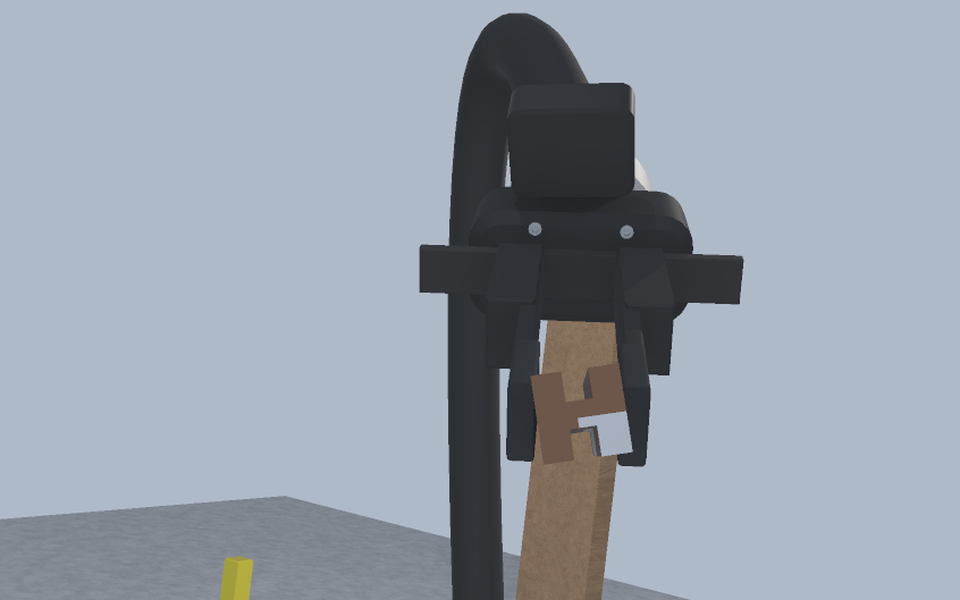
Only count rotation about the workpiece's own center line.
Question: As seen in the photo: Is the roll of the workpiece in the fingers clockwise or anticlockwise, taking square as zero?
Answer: Anticlockwise
